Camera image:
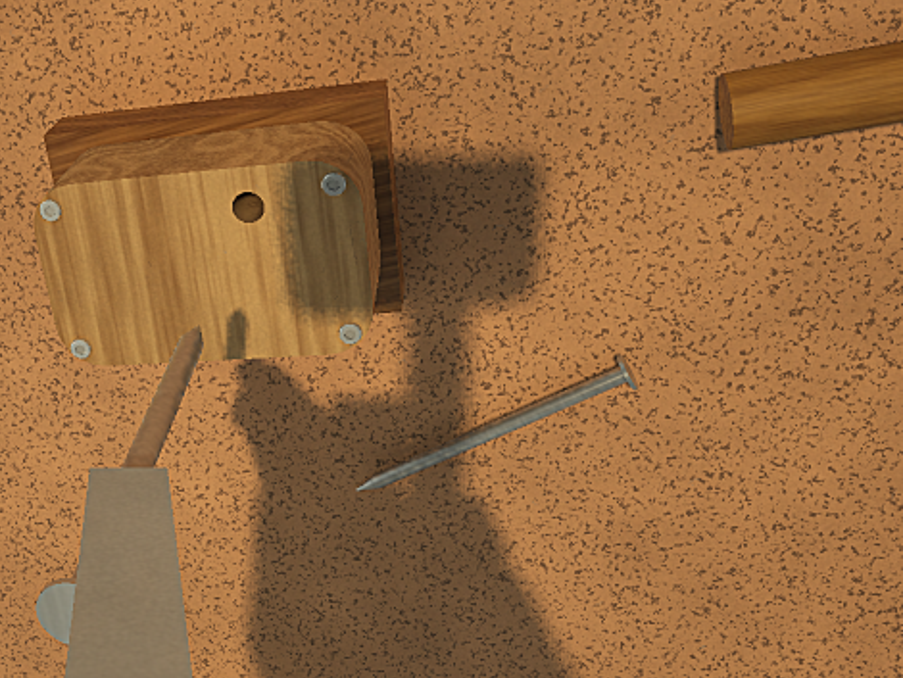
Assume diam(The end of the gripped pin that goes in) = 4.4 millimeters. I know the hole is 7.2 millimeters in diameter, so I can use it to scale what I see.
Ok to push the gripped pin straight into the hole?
Yes. It's lined up and straight, so slide it straight in.
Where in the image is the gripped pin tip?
[198, 327]
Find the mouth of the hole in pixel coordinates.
[248, 207]
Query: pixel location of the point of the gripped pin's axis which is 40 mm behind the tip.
[147, 445]
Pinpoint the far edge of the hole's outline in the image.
[242, 221]
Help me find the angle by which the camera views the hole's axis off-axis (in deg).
22°
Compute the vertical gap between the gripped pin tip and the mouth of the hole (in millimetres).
59 mm
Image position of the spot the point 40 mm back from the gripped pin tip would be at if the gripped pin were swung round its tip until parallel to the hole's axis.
[147, 444]
